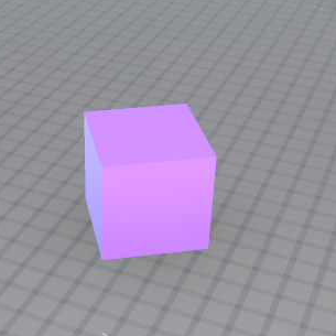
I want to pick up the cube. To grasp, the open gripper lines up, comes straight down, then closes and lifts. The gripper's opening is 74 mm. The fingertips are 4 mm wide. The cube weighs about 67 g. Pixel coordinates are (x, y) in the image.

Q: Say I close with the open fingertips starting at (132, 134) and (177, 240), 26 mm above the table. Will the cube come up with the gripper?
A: Yes.
